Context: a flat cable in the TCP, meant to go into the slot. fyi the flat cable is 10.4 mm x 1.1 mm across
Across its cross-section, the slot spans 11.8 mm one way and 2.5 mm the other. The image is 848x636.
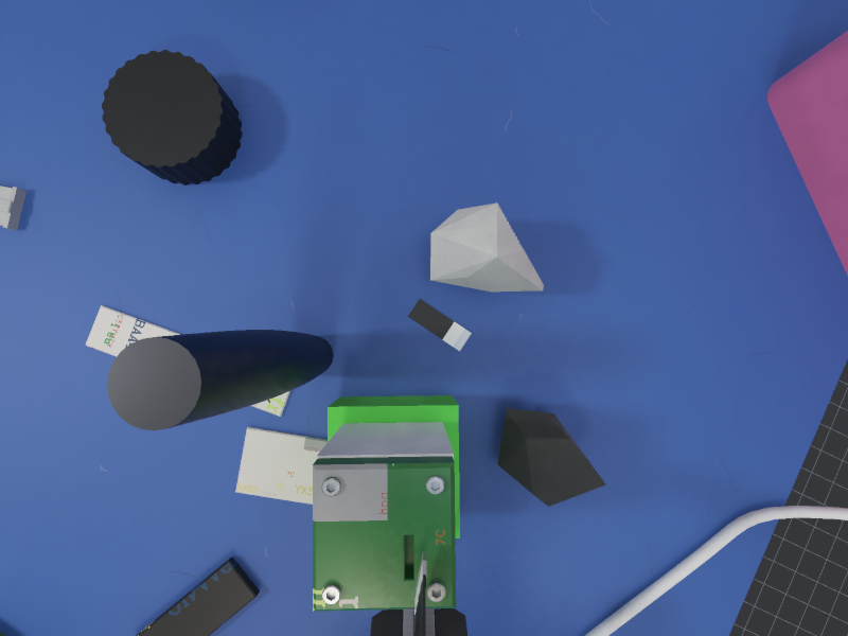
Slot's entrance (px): (409, 557)
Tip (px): (421, 570)
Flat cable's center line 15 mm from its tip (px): (420, 608)
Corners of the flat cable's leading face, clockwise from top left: (422, 551), (426, 552), (419, 589), (415, 588)
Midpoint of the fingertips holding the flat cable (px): (418, 614)
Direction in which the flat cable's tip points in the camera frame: [0.01, -0.07, 1.00]
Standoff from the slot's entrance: 4 mm
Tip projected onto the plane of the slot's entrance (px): (421, 563)
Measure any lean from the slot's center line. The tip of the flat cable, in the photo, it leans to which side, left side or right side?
right
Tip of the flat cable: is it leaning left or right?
Right.
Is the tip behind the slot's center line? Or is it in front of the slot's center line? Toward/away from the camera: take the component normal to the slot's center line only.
Behind
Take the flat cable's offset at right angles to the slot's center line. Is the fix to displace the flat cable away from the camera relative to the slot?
No
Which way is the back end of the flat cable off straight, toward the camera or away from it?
Away from the camera, by 6°.
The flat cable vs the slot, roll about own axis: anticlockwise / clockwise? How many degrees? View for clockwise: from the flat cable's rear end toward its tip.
11 degrees clockwise
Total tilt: 7 degrees
